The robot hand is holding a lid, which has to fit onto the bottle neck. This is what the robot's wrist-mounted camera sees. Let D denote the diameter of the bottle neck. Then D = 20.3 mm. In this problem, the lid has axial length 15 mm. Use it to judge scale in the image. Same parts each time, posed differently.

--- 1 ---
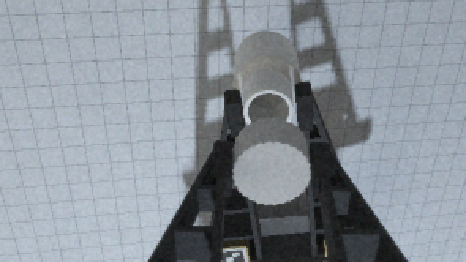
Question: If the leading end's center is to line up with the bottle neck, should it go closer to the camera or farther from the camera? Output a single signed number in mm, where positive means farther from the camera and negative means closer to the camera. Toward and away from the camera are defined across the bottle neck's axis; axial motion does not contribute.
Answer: 0

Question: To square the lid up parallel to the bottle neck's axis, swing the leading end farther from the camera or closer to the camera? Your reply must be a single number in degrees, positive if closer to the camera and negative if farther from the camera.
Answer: 0

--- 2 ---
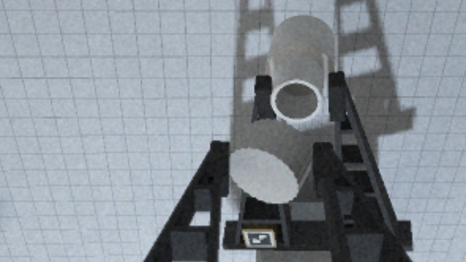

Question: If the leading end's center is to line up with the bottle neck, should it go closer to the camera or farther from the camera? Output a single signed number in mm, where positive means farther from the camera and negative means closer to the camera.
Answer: -4

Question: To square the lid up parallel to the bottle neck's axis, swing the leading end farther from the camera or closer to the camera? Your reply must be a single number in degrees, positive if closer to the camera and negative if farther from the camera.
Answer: -10

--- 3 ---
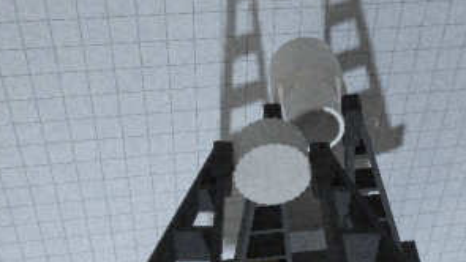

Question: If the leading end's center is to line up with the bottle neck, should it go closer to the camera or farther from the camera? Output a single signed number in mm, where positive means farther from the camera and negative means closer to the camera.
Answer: -3

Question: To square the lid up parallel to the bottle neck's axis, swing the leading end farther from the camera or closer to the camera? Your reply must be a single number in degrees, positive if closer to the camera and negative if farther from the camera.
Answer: -2

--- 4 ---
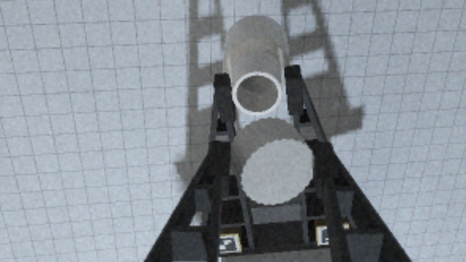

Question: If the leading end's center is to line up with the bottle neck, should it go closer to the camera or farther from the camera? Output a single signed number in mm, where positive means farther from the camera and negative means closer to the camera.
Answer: -6

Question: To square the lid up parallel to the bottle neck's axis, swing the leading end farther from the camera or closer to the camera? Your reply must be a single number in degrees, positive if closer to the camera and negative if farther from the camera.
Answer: 1

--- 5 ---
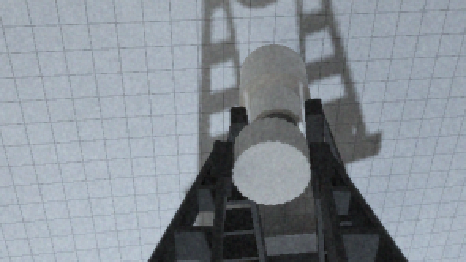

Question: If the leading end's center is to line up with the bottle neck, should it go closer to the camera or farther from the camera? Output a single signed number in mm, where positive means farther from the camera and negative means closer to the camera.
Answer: -1

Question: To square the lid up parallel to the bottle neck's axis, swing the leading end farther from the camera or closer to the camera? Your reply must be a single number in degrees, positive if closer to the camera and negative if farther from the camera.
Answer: 0

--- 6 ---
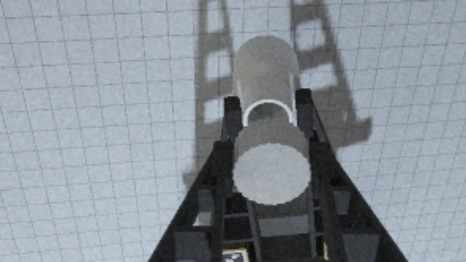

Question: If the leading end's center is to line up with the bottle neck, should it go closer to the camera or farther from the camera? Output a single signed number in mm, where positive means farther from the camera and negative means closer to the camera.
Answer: 3

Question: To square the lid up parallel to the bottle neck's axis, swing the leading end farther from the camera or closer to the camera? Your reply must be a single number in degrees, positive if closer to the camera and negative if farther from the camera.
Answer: 0

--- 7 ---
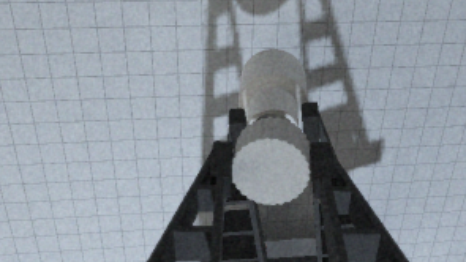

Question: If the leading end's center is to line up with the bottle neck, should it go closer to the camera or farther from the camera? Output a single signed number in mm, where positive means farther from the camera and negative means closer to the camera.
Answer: 2

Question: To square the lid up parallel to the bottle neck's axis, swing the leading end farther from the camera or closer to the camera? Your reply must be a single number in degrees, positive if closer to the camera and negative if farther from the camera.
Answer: 2
